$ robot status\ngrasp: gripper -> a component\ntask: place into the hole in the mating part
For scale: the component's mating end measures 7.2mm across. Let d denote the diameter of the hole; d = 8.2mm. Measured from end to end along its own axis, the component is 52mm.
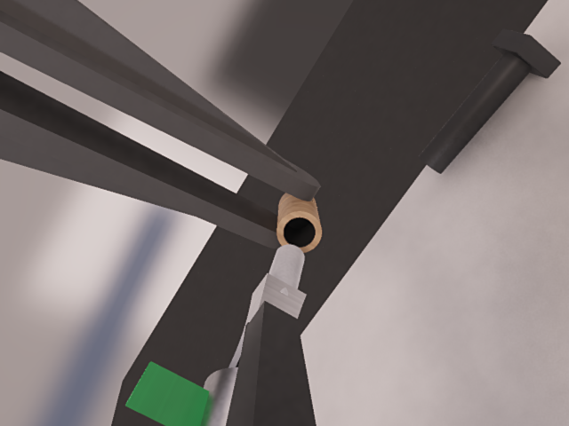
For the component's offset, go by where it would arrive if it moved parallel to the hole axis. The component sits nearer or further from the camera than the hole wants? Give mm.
Further, 3.5 mm.
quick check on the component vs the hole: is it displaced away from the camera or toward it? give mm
away from the camera, 3.5 mm
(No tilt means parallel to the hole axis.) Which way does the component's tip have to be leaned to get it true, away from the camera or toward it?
Away
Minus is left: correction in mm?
2.5 mm
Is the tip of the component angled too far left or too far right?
Too far right
